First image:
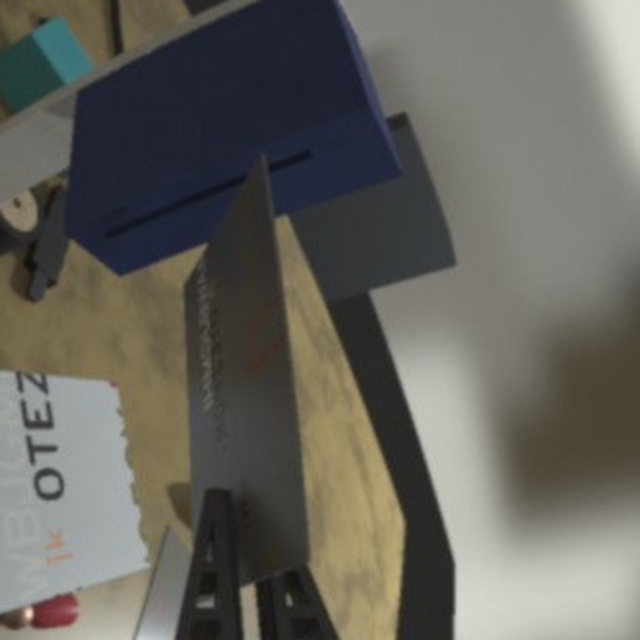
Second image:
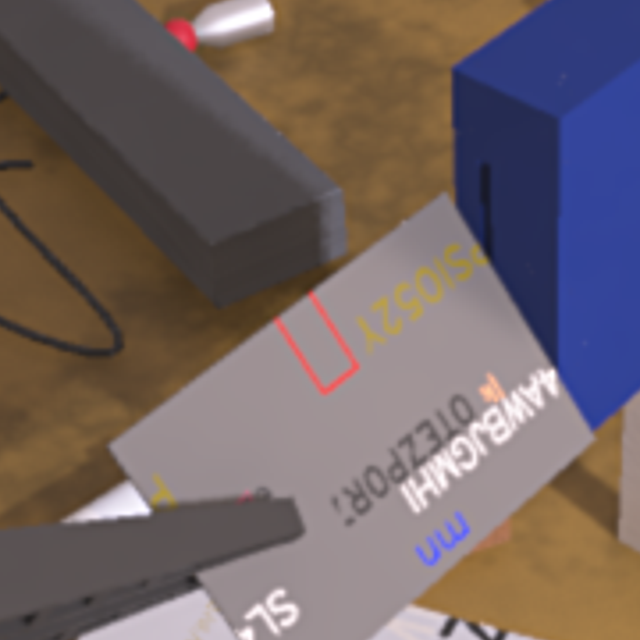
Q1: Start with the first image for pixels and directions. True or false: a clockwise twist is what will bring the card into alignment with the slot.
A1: True
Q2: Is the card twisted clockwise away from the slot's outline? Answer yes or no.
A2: No
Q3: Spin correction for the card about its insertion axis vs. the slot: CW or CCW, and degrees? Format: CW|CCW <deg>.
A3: CW 40.9
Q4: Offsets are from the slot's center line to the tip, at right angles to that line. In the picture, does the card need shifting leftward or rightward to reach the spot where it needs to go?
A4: It needs shifting leftward.
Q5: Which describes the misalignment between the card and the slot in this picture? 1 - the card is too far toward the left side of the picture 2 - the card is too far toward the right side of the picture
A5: 2
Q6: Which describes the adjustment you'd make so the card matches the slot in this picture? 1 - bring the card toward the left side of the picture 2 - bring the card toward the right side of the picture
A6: 1
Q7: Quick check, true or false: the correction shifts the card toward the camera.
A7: True
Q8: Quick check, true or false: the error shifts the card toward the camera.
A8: False
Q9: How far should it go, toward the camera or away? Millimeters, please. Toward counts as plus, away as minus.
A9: +9.4 mm
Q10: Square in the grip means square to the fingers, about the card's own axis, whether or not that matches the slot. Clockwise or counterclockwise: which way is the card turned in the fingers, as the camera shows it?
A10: clockwise
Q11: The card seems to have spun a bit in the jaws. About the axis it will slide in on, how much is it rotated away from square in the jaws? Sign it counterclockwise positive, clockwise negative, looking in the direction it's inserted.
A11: -15.4°
